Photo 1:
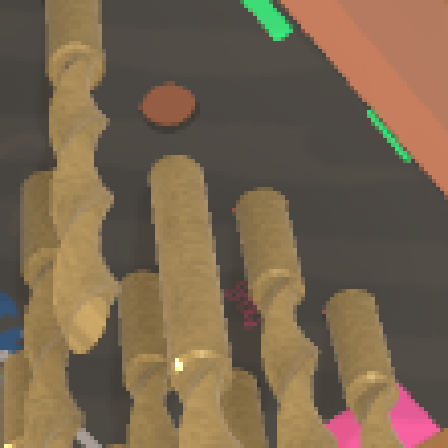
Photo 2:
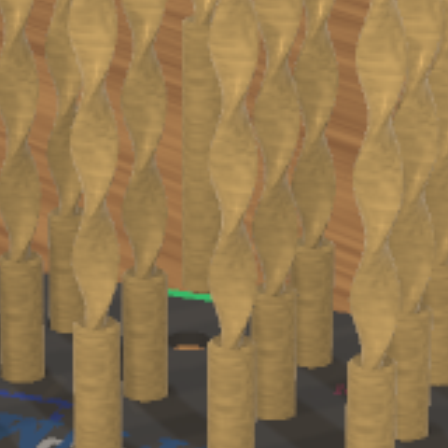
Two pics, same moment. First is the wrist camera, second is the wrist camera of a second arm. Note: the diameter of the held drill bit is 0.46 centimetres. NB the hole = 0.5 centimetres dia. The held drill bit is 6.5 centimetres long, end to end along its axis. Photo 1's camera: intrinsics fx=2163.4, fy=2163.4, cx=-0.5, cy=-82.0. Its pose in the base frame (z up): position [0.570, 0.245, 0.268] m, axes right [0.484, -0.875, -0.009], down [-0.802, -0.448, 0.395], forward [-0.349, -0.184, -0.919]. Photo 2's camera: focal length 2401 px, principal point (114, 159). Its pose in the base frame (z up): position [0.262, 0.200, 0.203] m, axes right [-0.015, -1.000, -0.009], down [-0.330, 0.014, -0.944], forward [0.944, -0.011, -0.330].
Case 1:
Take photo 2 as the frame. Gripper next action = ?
Shift the held drill bit 1.5 mm left and 2.1 mm away from the camera. Then guide it straight in.
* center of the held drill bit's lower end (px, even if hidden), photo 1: (175, 175)
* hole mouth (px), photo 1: (169, 109)
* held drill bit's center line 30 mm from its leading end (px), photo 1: (202, 385)
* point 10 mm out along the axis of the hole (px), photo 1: (176, 166)
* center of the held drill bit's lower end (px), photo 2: (203, 287)
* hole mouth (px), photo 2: (188, 340)
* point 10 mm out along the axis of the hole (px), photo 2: (188, 253)
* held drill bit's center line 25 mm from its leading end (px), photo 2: (203, 60)
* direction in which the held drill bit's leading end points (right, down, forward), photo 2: [0.01, 0.94, 0.33]
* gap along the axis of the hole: 7.0 mm
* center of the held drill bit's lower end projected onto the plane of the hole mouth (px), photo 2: (203, 348)
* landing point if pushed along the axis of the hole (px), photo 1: (170, 135)
